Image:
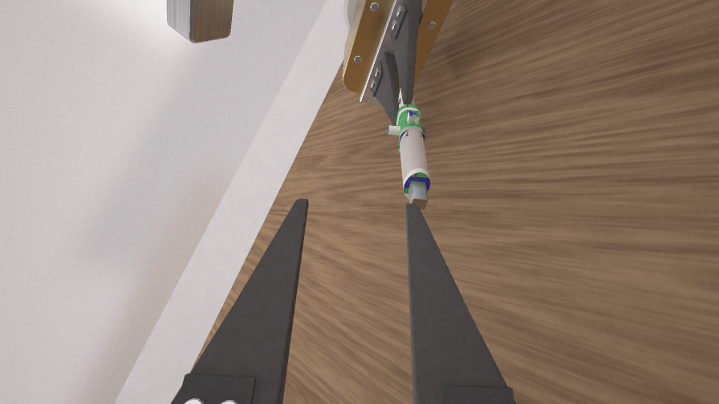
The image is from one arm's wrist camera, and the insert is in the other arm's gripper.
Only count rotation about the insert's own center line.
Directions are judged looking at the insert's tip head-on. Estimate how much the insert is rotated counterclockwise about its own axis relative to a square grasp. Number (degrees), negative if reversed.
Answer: 12
